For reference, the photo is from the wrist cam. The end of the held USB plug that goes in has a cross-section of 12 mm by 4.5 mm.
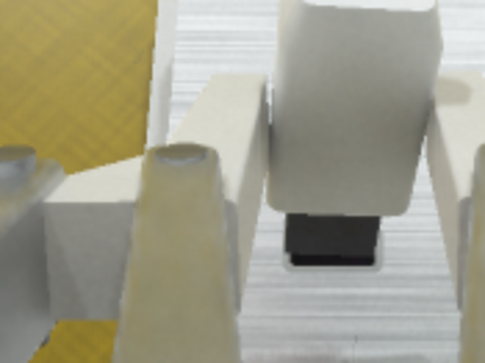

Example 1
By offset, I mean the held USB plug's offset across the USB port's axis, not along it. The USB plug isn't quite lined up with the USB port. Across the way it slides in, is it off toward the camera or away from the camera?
toward
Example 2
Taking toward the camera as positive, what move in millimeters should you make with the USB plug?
-4 mm
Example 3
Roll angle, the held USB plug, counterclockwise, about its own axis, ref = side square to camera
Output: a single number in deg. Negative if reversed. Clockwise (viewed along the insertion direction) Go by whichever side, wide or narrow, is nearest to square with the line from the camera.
8
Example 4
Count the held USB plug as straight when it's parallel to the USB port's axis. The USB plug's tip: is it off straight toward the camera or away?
Toward, by 20°.
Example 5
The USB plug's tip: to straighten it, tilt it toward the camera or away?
Away, by 20°.
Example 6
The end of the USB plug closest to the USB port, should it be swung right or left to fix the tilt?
It should be swung right.
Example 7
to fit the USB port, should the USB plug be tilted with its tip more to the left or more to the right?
right
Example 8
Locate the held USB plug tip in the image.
(328, 242)
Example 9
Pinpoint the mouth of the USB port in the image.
(333, 248)
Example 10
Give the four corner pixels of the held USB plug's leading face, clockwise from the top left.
(283, 227), (373, 230), (374, 257), (283, 254)
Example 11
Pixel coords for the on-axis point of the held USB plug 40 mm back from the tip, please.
(360, 21)
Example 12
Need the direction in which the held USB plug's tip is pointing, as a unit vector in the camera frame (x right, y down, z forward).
[-0.11, 0.72, 0.69]
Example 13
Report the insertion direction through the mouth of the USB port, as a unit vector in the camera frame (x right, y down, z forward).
[-0.01, 0.43, 0.90]
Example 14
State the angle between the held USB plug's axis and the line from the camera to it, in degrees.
37°
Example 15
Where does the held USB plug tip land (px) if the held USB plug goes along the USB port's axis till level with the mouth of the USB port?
(331, 278)
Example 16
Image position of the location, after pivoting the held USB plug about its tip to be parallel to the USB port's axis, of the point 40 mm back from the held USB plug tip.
(320, 132)
